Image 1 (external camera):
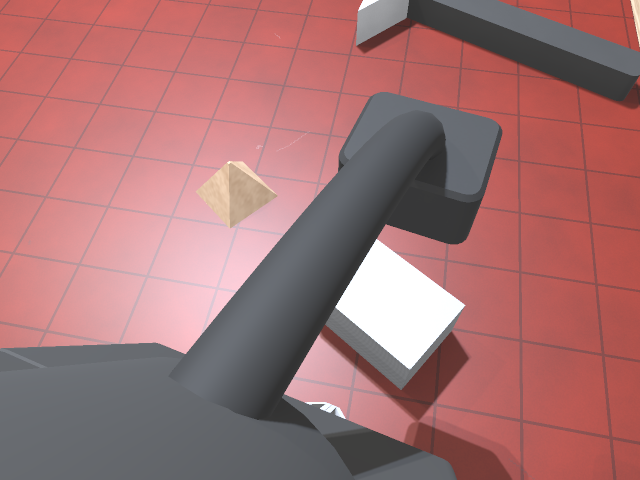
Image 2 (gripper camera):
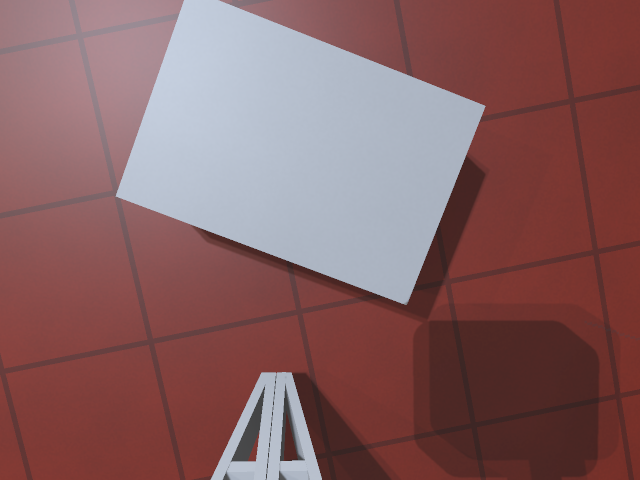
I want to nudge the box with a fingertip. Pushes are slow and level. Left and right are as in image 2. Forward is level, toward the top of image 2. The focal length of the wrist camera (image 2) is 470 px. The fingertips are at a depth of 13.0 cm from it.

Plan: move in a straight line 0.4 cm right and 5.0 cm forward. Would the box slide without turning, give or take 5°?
Yes.

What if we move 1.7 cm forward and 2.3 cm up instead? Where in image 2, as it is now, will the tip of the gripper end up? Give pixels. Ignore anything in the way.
(268, 348)
